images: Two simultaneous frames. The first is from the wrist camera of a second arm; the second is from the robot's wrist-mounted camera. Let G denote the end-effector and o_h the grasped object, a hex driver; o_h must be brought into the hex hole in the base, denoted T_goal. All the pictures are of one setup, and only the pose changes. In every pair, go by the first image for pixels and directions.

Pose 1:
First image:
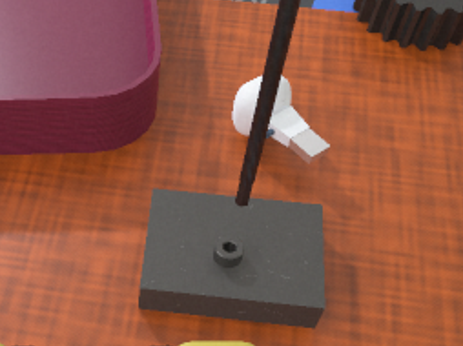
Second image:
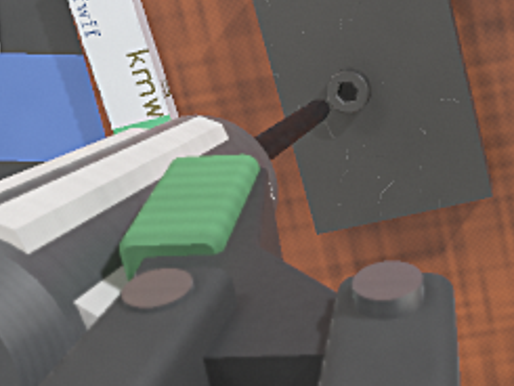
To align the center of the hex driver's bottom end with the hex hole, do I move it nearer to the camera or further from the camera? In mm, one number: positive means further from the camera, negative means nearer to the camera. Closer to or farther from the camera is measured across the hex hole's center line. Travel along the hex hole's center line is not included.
1.7
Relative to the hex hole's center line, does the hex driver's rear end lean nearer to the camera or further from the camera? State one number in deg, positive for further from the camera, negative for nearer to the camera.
-0.5
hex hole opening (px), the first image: [229, 246]
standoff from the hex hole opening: 25.5 mm

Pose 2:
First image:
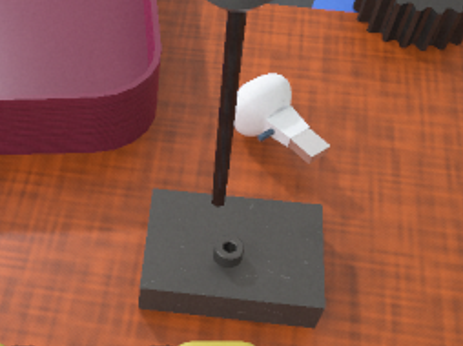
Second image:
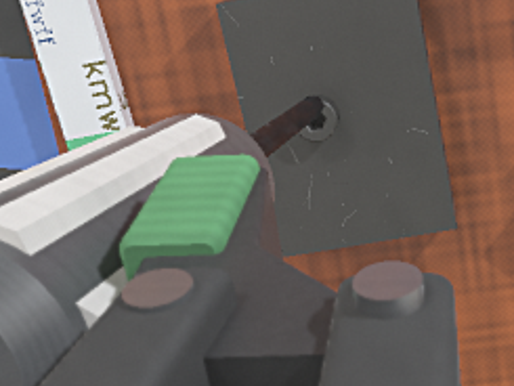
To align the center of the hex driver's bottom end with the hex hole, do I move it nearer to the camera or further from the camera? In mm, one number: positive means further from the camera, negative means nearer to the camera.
-2.8
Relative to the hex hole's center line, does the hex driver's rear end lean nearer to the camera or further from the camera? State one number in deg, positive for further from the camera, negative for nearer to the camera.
-3.2
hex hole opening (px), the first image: [229, 246]
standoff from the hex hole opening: 18.1 mm

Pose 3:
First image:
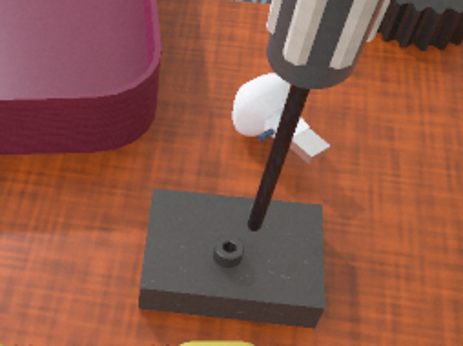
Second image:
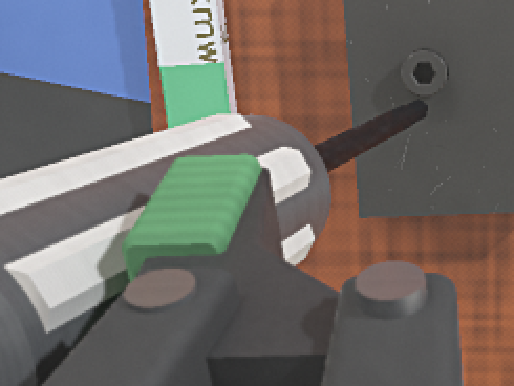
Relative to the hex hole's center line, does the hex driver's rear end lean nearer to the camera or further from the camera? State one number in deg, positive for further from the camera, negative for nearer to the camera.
-10.2
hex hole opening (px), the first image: [229, 246]
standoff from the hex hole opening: 12.7 mm

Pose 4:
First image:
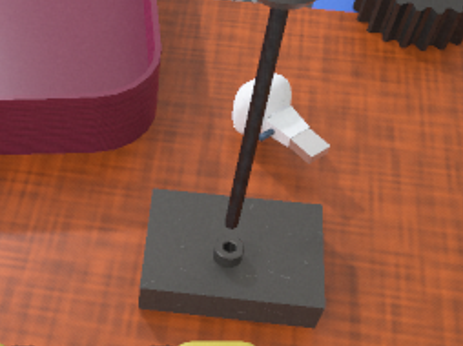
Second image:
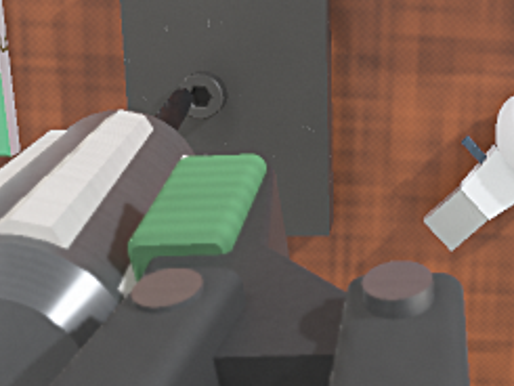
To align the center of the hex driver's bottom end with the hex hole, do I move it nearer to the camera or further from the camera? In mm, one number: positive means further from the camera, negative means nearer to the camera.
0.9
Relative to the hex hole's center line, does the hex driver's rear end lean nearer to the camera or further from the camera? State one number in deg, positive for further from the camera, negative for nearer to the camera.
7.1
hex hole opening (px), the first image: [229, 246]
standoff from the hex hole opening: 12.5 mm

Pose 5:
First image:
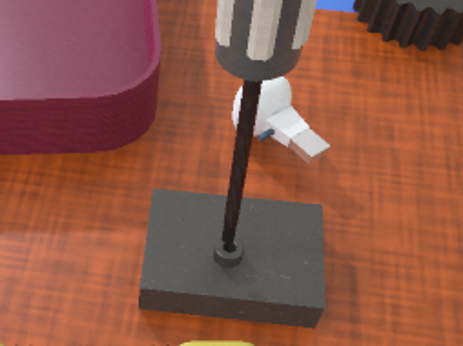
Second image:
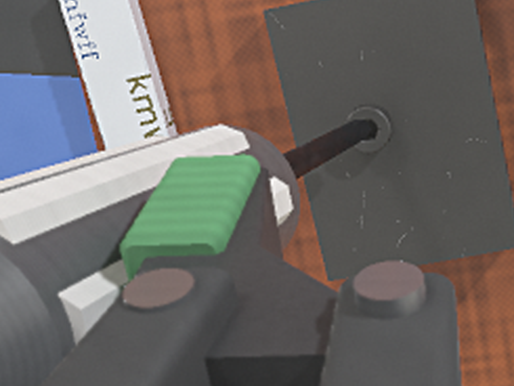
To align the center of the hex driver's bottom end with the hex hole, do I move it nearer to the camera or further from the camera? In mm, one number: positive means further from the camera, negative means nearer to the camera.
0.6
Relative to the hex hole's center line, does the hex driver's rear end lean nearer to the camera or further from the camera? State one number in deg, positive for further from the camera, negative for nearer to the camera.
-4.4
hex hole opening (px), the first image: [229, 246]
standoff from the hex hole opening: 4.6 mm
